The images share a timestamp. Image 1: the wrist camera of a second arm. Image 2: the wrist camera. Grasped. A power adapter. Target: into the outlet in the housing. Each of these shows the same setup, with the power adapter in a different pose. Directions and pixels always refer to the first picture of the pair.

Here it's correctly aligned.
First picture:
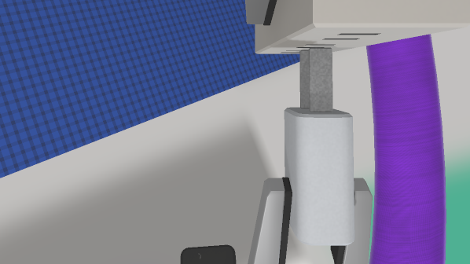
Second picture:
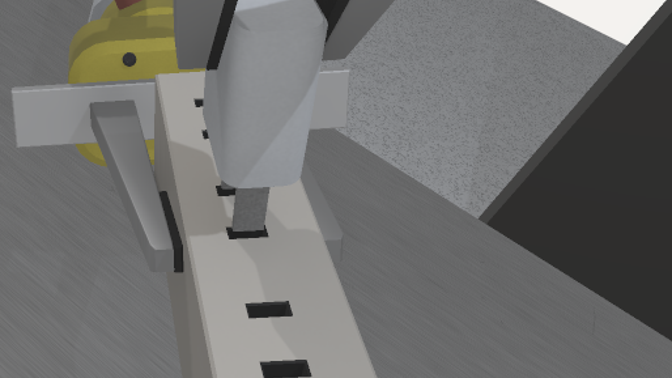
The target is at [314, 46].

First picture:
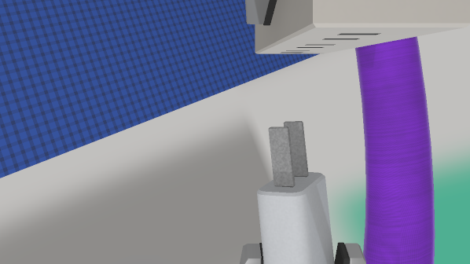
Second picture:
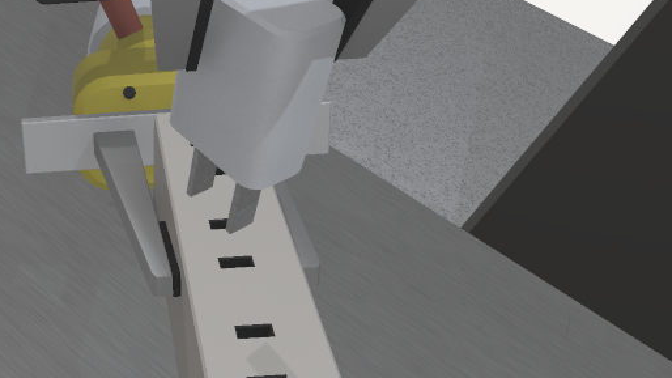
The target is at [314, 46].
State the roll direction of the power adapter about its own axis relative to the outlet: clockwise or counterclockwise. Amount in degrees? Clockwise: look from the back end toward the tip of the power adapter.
counterclockwise, 31 degrees
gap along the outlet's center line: 24.2 mm

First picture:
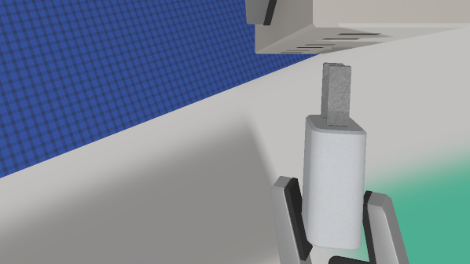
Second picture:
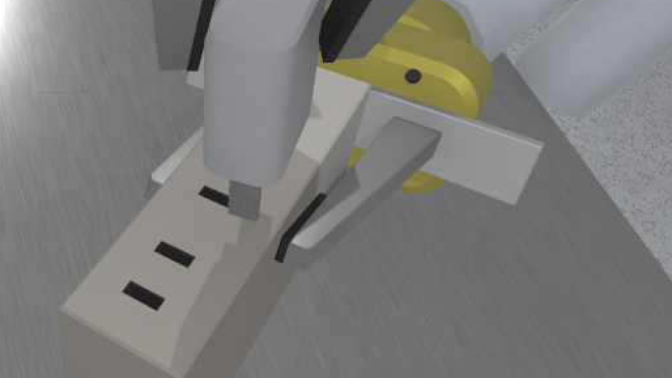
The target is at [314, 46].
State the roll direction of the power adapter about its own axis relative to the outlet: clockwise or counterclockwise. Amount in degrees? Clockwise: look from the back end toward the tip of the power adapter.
counterclockwise, 7 degrees
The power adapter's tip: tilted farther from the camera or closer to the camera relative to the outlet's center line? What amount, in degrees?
closer, 4 degrees
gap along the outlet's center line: 5.1 mm
